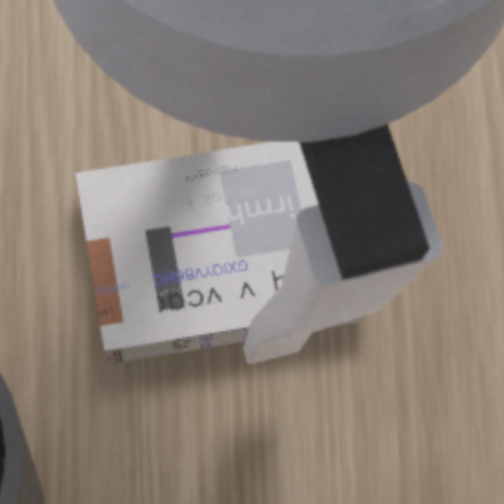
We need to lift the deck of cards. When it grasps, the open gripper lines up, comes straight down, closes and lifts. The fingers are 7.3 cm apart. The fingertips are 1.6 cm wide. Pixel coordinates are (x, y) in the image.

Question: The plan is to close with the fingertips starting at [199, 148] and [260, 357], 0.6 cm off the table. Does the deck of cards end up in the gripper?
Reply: Yes
